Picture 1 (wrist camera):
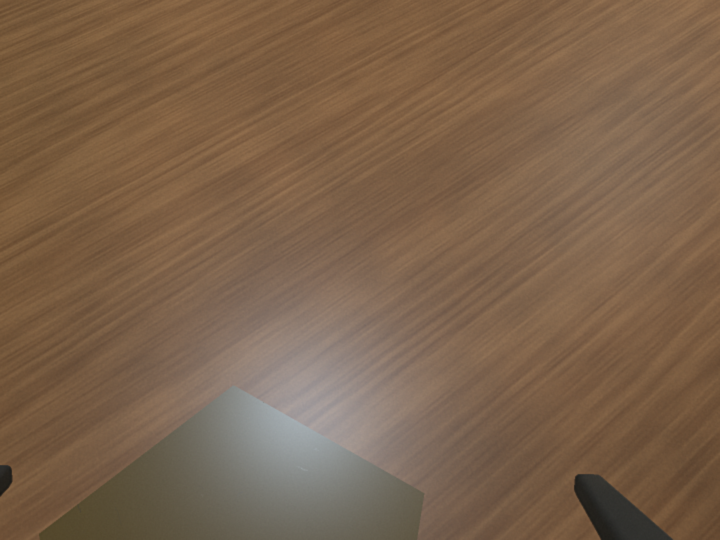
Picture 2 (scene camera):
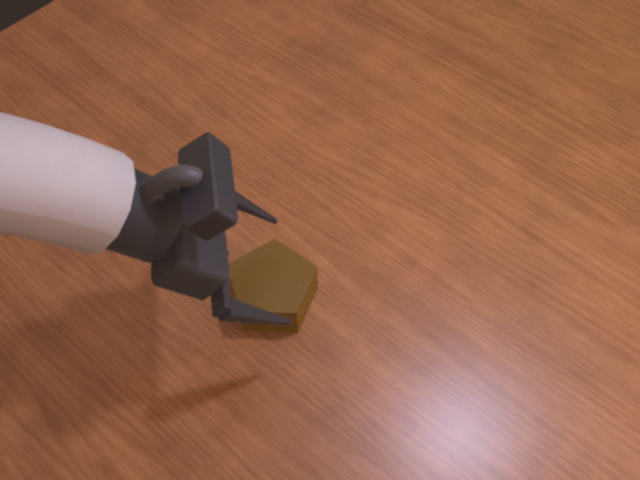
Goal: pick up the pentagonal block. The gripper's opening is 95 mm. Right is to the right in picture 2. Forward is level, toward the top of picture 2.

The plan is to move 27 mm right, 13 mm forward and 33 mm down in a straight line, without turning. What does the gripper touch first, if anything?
Nothing
